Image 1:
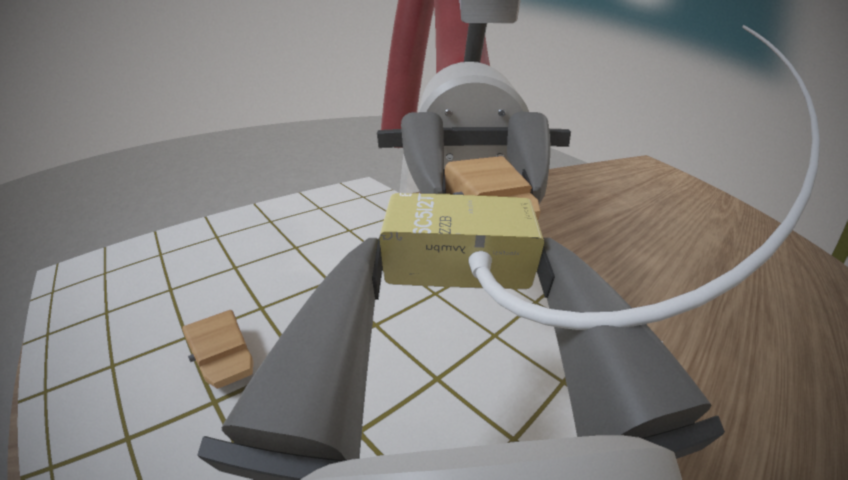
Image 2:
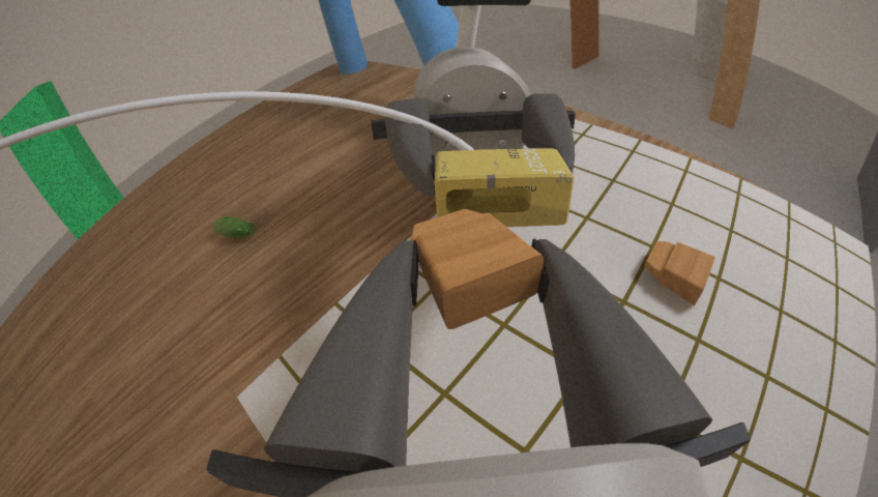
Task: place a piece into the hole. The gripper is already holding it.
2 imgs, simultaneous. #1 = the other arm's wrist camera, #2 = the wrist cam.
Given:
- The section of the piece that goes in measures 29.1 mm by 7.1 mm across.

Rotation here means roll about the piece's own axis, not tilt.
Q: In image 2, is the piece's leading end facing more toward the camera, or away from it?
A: away
